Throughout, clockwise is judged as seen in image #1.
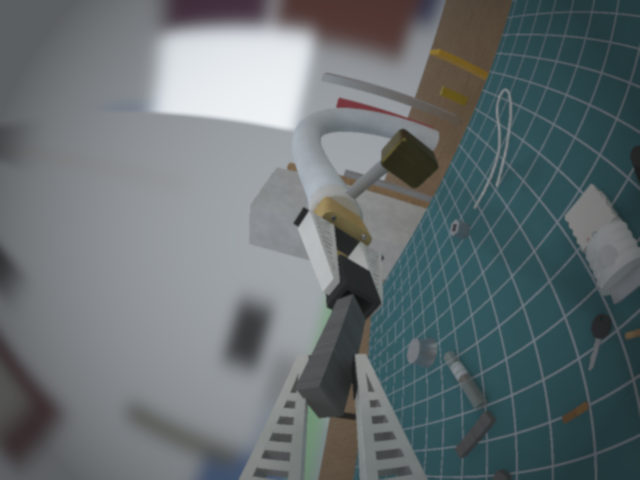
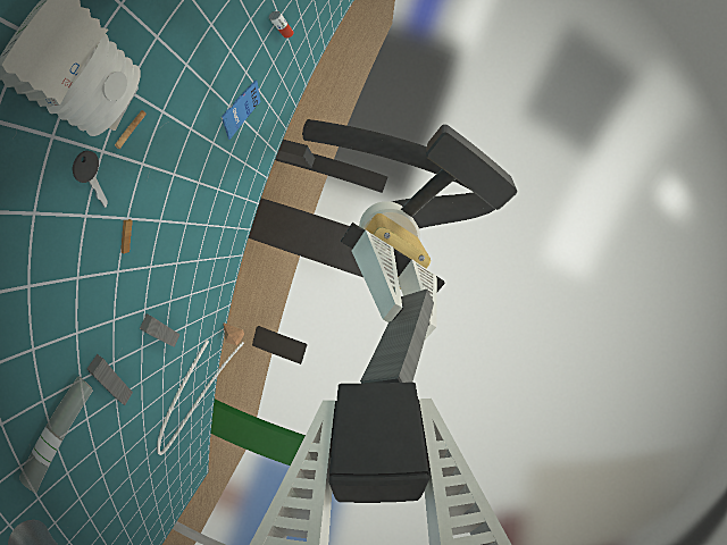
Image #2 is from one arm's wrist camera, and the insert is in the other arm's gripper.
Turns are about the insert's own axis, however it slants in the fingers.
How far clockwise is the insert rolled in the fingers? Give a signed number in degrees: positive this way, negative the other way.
-27
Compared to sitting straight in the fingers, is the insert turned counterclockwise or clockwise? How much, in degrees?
Counterclockwise, 27 deg
